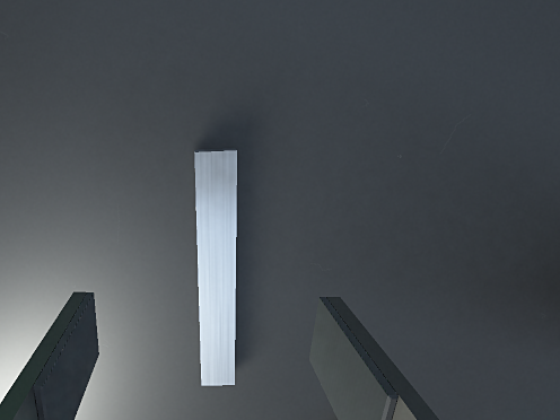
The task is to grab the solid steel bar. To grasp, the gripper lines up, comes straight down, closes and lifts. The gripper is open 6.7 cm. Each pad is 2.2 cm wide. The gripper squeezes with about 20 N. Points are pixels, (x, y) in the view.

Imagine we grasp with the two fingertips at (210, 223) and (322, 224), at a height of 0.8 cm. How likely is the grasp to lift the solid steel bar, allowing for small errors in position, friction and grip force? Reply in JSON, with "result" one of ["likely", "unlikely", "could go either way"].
{"result": "unlikely"}
